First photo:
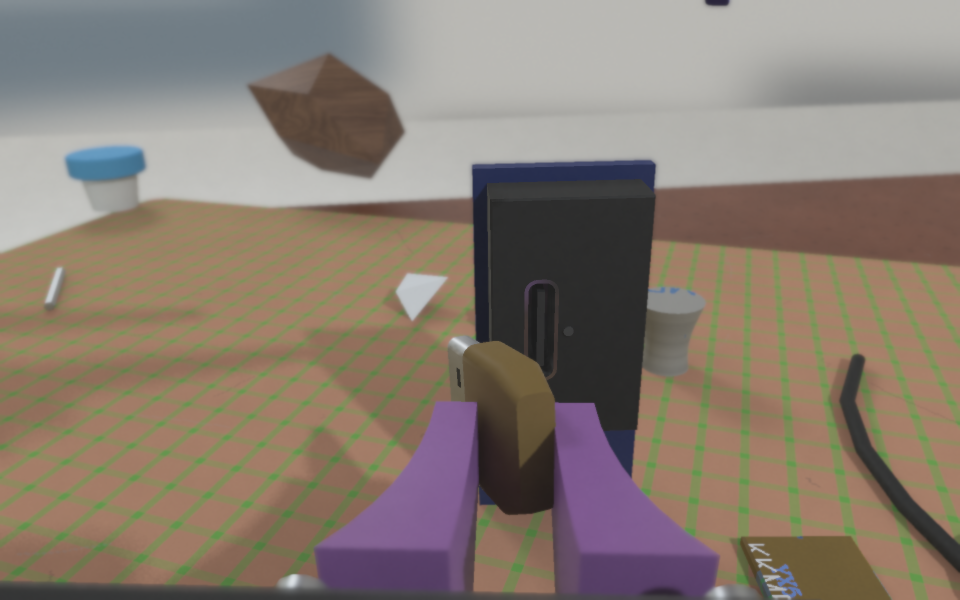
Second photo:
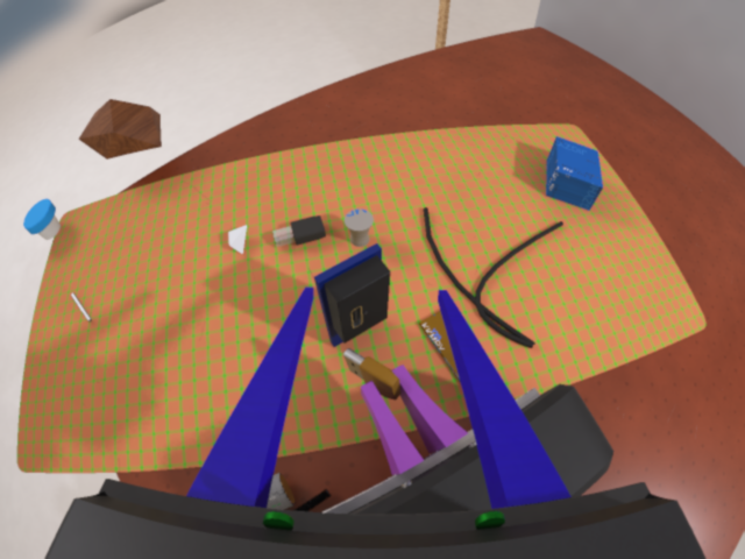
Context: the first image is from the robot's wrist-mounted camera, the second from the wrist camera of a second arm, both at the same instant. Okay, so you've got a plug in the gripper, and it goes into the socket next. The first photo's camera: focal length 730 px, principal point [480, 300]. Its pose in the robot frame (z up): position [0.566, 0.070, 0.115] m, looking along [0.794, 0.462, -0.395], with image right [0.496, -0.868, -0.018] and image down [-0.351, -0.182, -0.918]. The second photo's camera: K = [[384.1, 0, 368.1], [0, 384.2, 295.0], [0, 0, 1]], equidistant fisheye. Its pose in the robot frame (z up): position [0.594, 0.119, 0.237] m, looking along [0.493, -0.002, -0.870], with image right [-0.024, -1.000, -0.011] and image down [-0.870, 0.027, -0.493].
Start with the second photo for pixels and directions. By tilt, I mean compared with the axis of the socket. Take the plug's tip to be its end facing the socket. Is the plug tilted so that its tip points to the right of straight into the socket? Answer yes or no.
no

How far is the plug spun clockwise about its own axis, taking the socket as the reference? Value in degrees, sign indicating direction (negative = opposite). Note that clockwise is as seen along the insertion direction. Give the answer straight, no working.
0

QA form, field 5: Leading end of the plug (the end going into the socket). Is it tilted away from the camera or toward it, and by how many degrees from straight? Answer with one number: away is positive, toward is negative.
8°
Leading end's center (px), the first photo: [463, 391]
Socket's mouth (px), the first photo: [541, 331]
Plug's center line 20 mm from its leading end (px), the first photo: [508, 428]
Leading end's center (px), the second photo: [349, 360]
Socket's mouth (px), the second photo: [357, 317]
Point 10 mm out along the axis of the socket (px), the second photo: [367, 331]
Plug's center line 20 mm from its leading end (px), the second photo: [380, 379]
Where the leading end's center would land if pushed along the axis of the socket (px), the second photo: [332, 334]
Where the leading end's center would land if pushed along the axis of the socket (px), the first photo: [462, 347]

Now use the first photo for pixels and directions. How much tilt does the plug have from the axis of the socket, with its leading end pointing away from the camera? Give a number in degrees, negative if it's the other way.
10

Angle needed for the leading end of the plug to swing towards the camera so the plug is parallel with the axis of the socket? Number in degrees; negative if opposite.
10

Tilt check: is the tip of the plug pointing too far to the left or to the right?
left

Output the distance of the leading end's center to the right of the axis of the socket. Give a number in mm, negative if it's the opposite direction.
-15.9

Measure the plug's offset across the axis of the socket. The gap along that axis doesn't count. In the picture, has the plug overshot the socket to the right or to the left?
It has overshot to the left.
